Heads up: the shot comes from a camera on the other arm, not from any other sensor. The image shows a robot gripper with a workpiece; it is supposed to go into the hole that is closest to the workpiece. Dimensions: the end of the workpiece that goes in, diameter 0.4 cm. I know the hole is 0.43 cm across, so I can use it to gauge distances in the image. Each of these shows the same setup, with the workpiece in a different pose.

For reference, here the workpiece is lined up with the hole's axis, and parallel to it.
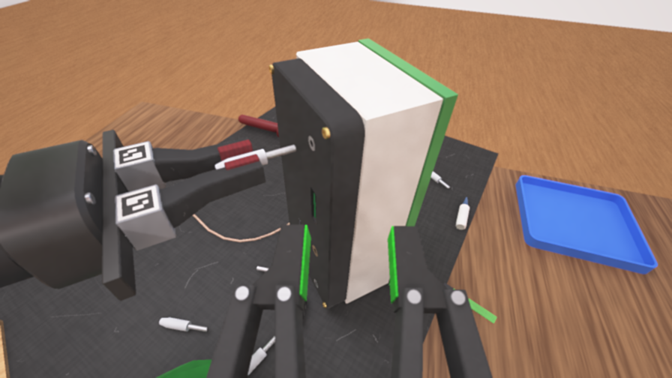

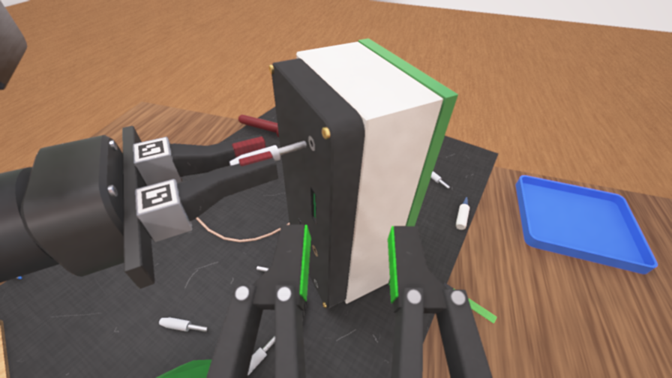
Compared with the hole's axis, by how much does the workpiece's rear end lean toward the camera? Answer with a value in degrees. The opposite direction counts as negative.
2
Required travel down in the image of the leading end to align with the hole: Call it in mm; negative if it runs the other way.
0.6
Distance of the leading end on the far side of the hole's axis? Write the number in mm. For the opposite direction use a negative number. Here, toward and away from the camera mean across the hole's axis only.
3.5
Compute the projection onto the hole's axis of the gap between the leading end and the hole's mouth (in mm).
2.5 mm

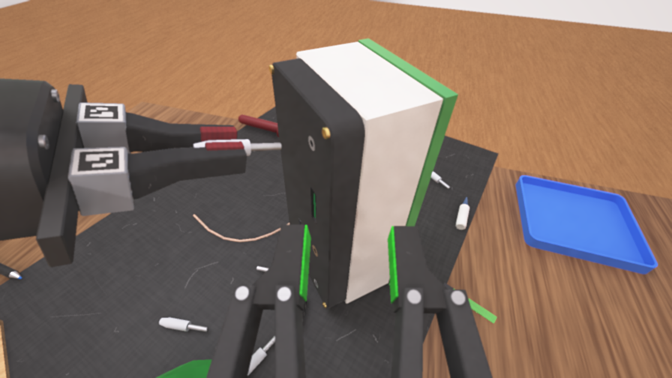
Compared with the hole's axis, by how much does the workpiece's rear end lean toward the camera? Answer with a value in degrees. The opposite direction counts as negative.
8
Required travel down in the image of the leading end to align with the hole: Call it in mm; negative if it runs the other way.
3.0
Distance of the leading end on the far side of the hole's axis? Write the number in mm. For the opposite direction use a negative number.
-2.4
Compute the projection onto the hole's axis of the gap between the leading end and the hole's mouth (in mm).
18.4 mm

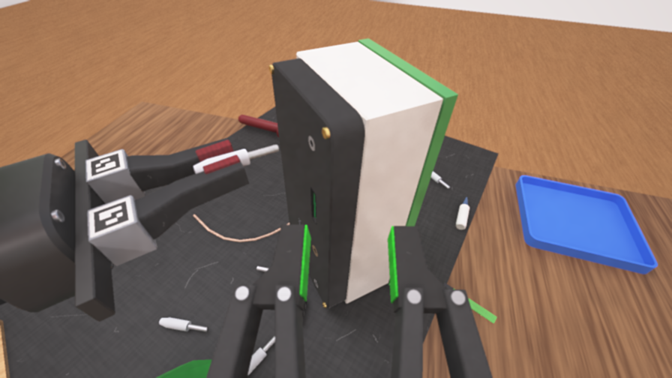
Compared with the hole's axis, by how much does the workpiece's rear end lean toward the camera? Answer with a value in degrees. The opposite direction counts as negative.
6
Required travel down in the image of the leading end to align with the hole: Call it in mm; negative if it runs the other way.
2.7
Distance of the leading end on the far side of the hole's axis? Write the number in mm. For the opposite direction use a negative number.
-2.0
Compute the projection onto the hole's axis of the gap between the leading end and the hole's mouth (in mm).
20.1 mm

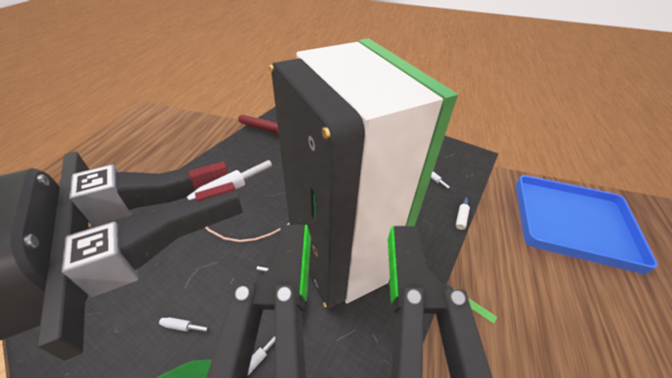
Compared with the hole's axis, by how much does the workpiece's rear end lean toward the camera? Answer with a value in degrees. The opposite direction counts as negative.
10
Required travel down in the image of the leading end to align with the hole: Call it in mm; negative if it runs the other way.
-4.2
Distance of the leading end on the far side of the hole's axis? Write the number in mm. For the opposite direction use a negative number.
-6.4
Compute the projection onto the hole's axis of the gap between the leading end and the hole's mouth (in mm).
27.4 mm
